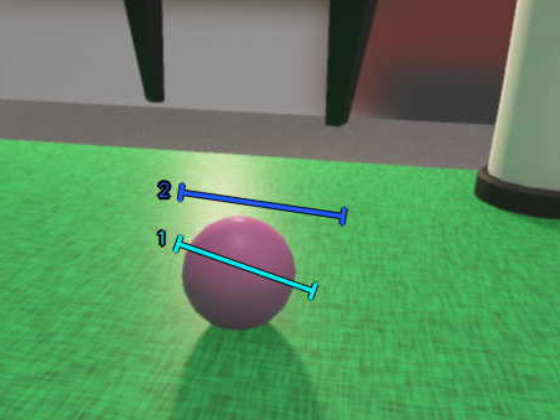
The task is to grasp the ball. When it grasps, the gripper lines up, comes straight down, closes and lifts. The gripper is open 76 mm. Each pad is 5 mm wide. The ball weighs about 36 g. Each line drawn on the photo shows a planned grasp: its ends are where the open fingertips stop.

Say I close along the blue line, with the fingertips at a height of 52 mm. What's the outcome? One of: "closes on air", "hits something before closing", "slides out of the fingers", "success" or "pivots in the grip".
closes on air
